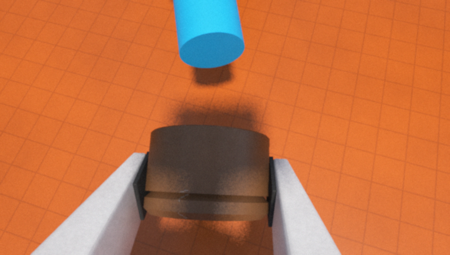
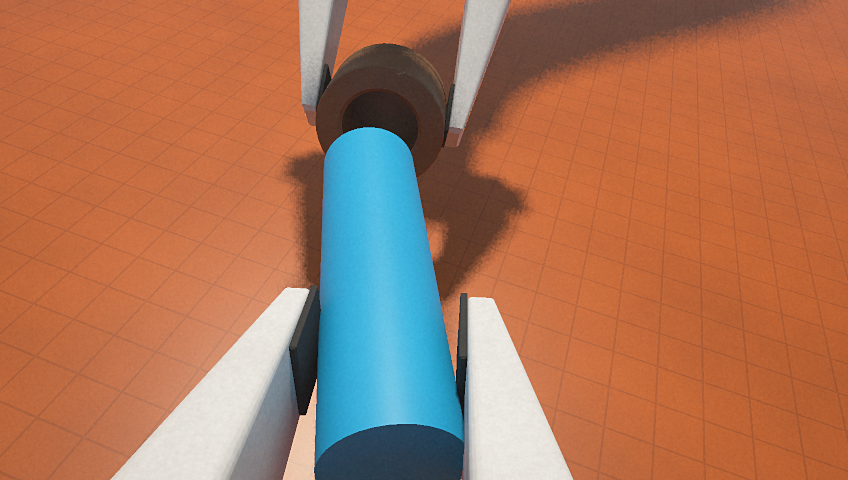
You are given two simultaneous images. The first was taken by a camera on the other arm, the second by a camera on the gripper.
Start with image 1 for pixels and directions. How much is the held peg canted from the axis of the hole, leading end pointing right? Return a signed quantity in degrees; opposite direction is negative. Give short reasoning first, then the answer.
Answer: Leading end at [212, 51]
10 mm back along its center line: [208, 26]
If it were straight, that would be at [213, 24]
The difference has a component of 5.4 px left
At about 2.96 px/mm, that's 5.4 / 2.96 = 1.8 mm
Its tail end leans asin(1.8 / 10) = 10° that way, so its leading end points right
Answer: 10
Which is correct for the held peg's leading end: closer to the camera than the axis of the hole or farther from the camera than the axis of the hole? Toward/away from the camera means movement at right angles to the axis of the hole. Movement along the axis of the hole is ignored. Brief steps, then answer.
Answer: Image 1: leading end at [212, 51], hole at [210, 137]
Image 2: leading end at [369, 167], hole at [379, 129]
Let g be the gap along the axis, d the offset away from image 1's camera, and s the offset to the right in image 1
s ≈ -1.1 mm
In image 1 it looks 28.1 mm out along the axis: 0.99 g - 0.17 d = 28.1
In image 2 it looks 9.4 mm out along the axis: 0.4 g + 0.87 d + 0.28 s = 9.4
Solving: g = 28.1 mm, d = -1.8 mm
Answer: closer
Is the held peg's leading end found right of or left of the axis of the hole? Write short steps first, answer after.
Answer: Leading end at [212, 51], hole at [210, 137]
Gap along the axis ≈ 28.2 mm
Pushed straight in, it lands at [207, 135]
Its miss has a component of 3.4 px left
Scale that way ≈ 3.18 px/mm
Offset = 3.4 / 3.18 = 1.1 mm
Answer: left
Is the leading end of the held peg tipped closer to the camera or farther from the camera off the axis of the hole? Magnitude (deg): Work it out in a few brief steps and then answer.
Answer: Leading end at [212, 51]
10 mm back along its center line: [208, 26]
If it were straight, that would be at [213, 24]
The difference has a component of 1.5 px farther from the camera
At about 1.55 px/mm, that's 1.5 / 1.55 = 1.0 mm
Its tail end leans asin(1.0 / 10) = 6° that way, so its leading end points closer to the camera
Answer: 6° closer
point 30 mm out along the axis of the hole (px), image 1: [215, 49]
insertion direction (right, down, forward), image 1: [-0.05, 0.98, -0.21]
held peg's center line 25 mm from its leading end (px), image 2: [374, 230]
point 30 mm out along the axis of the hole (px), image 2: [363, 177]
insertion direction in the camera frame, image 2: [0.07, -0.54, 0.84]
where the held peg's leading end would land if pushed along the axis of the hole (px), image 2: [383, 123]
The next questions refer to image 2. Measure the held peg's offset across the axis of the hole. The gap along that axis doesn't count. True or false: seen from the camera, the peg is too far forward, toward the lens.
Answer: True
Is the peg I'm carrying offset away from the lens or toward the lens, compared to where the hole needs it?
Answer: It's offset toward the lens.
